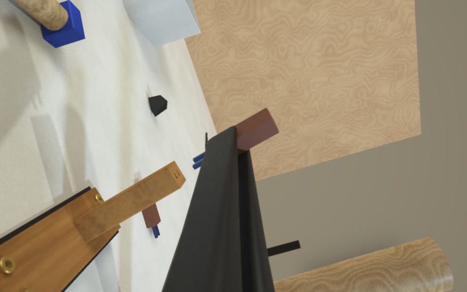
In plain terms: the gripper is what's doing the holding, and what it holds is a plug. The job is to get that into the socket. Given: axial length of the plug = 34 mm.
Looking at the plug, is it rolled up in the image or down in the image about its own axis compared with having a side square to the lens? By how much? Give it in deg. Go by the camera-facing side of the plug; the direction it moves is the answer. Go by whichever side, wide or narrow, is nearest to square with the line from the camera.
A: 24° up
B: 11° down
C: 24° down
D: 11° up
C
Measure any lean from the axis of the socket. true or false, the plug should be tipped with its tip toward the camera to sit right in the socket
true
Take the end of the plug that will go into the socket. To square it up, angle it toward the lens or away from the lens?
Toward the lens
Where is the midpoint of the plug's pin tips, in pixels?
(193, 164)
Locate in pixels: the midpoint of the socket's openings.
(177, 173)
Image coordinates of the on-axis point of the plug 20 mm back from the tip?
(239, 138)
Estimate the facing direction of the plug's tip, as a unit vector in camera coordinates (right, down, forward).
[-0.86, 0.48, 0.17]
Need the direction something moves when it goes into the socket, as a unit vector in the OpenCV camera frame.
[-0.86, 0.50, 0.09]
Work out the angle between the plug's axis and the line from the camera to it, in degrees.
74
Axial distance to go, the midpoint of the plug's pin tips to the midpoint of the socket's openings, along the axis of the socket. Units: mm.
7.4 mm
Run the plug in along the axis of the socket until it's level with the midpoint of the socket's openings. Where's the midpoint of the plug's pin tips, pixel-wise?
(177, 173)
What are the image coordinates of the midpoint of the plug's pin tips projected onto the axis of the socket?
(193, 164)
